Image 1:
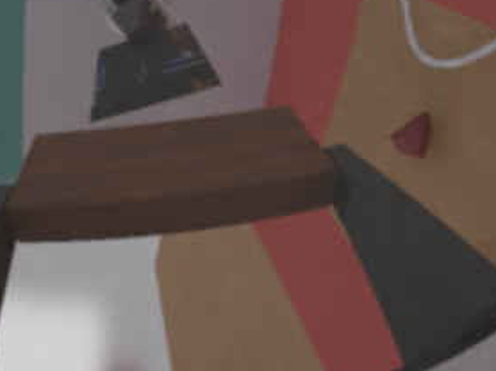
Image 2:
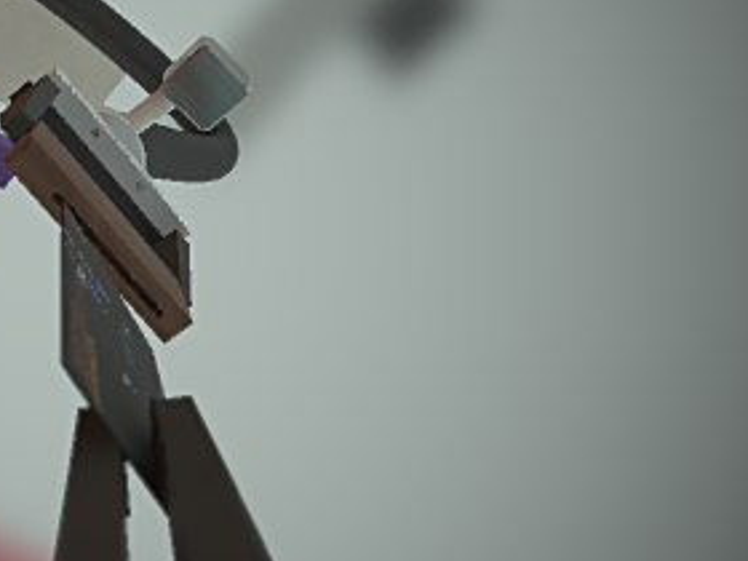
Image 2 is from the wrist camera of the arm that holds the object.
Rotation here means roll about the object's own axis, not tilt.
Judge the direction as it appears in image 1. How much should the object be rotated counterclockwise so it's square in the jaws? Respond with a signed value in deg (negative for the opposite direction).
23.1

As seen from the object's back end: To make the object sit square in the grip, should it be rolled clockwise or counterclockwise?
Clockwise

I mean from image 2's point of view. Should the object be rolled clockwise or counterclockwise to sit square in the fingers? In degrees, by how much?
Clockwise, 23.1 degrees

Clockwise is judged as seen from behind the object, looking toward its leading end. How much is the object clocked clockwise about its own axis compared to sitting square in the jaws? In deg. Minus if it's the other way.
-23.1
